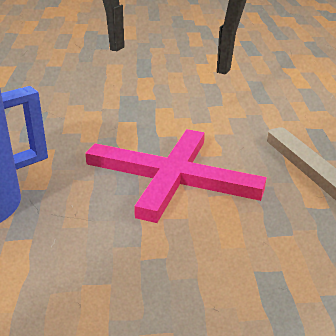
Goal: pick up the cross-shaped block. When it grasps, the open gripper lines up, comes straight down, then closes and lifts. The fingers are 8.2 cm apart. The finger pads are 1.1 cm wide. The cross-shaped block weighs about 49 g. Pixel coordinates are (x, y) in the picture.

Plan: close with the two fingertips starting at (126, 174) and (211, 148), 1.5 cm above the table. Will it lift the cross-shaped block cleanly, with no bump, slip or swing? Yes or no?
No
